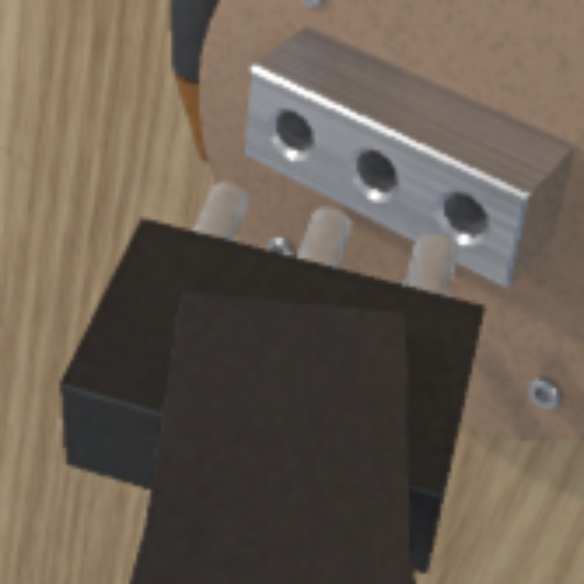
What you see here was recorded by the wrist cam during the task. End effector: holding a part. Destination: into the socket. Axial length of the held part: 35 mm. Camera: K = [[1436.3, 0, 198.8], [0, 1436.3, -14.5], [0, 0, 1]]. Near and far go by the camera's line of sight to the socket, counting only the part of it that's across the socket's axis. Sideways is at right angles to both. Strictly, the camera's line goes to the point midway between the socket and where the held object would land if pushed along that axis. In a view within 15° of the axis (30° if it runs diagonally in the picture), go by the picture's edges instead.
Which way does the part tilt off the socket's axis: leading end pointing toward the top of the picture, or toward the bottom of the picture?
up
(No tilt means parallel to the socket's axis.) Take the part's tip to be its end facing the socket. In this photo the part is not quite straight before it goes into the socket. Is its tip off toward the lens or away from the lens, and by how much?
Away from the lens, 4°
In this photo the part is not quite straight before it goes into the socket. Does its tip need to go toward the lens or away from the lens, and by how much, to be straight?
Toward the lens, 4°
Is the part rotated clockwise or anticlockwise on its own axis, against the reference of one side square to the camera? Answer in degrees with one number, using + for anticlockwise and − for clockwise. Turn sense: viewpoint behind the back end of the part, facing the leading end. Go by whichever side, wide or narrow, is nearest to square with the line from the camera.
9
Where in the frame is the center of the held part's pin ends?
x=331, y=223
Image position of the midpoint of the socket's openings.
x=373, y=174
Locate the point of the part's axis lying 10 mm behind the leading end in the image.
x=309, y=287
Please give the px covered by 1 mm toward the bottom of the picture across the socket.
8.5
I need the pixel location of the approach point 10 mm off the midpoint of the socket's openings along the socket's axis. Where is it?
x=328, y=215
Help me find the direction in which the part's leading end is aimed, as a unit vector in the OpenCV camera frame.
[0.31, -0.57, 0.76]
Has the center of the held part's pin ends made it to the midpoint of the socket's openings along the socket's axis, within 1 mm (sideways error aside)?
no
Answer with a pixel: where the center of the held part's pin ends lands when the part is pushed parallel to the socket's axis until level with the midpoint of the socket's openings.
x=385, y=173
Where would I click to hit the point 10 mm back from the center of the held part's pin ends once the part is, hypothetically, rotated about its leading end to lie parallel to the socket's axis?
x=281, y=268
